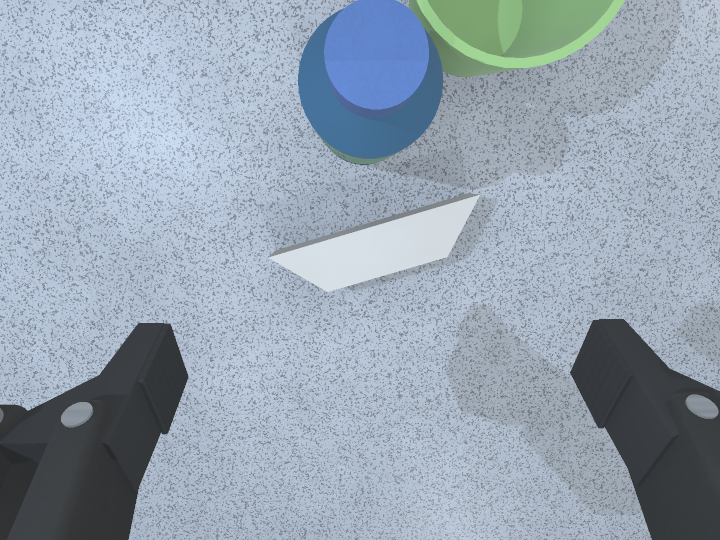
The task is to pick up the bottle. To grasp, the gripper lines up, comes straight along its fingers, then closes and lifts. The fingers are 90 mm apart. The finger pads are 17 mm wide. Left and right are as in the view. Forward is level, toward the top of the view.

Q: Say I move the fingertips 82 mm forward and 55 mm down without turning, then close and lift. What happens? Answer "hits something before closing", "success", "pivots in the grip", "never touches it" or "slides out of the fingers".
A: success

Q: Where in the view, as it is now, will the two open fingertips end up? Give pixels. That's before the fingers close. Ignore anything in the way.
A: (227, 31) and (517, 32)

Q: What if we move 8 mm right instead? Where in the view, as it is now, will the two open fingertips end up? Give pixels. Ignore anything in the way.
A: (216, 350) and (614, 346)

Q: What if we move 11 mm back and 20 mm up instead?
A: (143, 449) and (630, 442)

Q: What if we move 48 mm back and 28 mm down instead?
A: (227, 462) and (518, 458)

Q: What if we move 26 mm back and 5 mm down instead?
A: (196, 442) and (560, 437)
